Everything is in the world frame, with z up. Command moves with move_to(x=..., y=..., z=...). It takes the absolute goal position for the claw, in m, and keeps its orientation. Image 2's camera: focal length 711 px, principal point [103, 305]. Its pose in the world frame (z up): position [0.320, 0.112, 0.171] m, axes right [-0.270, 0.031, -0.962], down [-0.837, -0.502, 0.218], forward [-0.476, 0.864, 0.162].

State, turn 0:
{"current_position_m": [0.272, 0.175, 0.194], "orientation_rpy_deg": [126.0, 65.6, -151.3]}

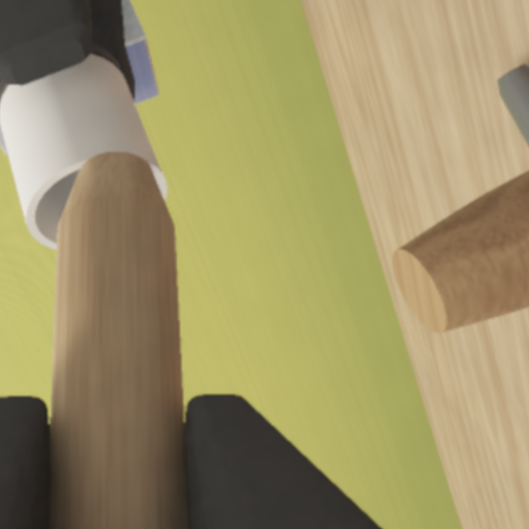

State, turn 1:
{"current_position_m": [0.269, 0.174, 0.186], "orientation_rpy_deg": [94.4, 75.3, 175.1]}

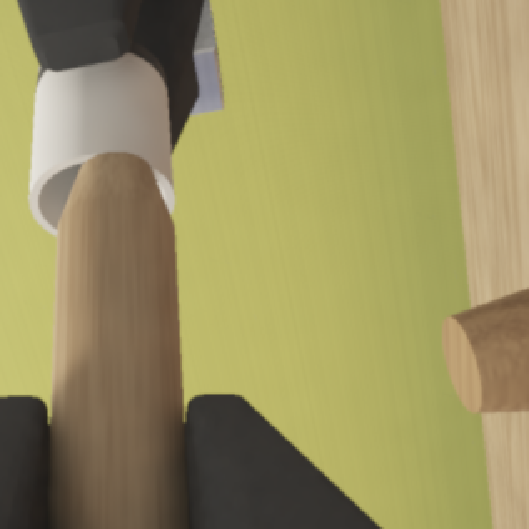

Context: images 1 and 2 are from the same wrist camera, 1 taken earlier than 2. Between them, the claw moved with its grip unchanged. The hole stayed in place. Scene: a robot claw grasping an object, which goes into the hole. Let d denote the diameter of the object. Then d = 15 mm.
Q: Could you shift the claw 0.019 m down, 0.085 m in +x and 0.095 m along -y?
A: move_to(x=0.354, y=0.079, z=0.167)
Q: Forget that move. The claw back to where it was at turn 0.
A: move_to(x=0.272, y=0.175, z=0.194)
